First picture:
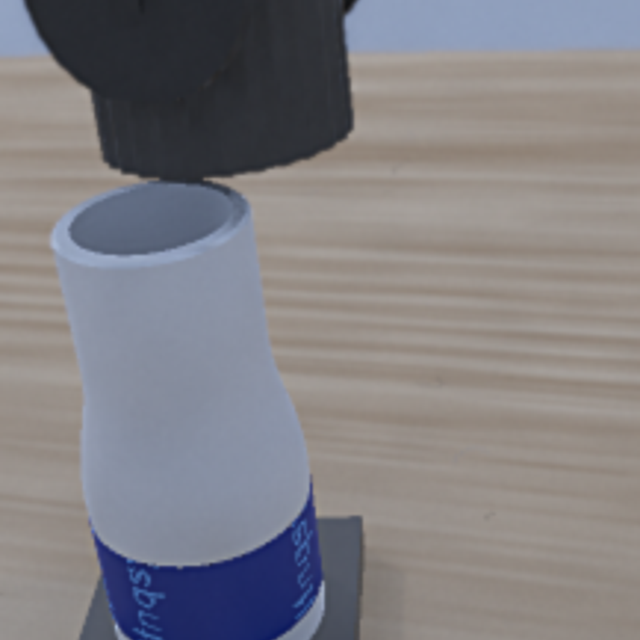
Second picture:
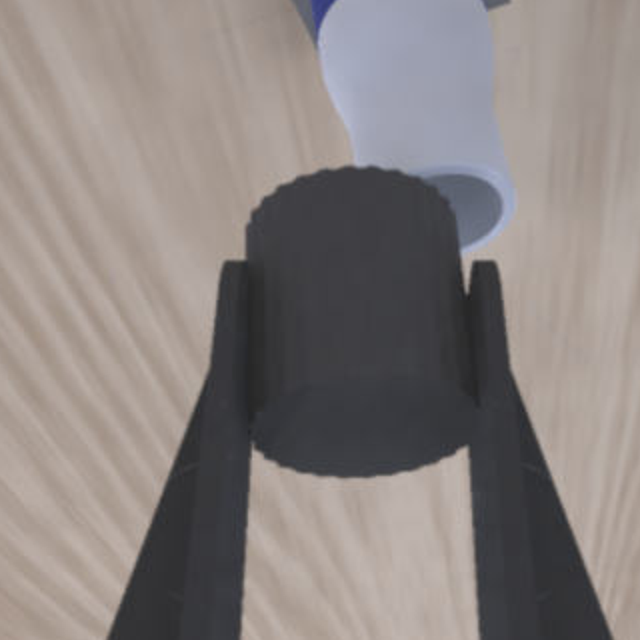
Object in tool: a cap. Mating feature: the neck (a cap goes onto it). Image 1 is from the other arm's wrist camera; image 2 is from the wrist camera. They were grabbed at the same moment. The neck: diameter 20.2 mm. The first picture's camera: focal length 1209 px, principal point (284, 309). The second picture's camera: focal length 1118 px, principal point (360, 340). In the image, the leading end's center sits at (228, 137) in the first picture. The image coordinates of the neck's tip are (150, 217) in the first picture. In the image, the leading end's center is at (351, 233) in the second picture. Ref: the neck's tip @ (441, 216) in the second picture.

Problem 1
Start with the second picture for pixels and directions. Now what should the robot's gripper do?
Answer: Tilt the cap's tail end 3.6° right, pivoting on its leading end. Move the cap 11.8 mm right and 4.8 mm farther from the camera. Then slide it straight on.
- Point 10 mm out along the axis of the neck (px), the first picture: (133, 123)
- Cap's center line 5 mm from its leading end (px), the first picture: (221, 90)
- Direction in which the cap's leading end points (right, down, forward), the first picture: [0.12, 0.90, 0.42]
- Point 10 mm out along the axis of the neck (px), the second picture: (453, 277)
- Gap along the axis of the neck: 3.9 mm
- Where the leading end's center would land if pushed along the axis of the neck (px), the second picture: (347, 210)
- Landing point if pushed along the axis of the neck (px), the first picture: (233, 171)
